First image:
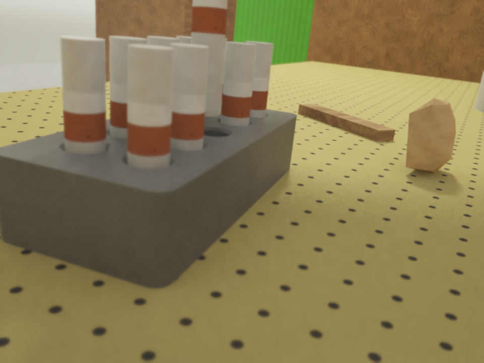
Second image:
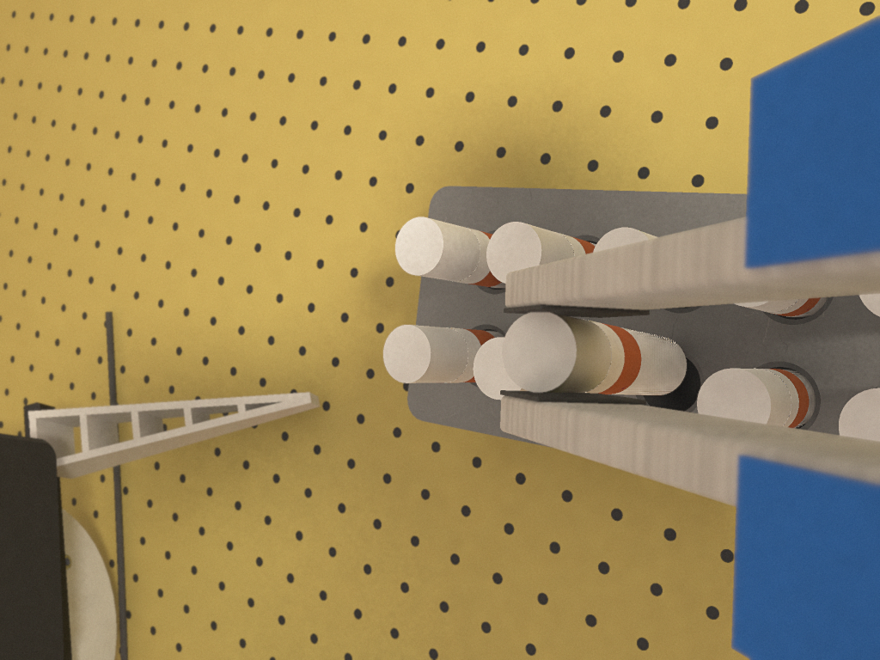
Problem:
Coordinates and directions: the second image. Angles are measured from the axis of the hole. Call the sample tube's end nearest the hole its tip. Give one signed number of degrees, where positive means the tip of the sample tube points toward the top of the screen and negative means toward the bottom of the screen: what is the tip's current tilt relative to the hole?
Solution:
-2
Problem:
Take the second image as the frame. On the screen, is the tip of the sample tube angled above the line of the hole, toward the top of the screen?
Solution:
No
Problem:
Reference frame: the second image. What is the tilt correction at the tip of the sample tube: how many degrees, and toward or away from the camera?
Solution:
3° toward the camera
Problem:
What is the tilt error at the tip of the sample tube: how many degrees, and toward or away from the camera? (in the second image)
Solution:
3° away from the camera
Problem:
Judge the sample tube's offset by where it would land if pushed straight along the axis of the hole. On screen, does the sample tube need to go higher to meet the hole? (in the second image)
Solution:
No
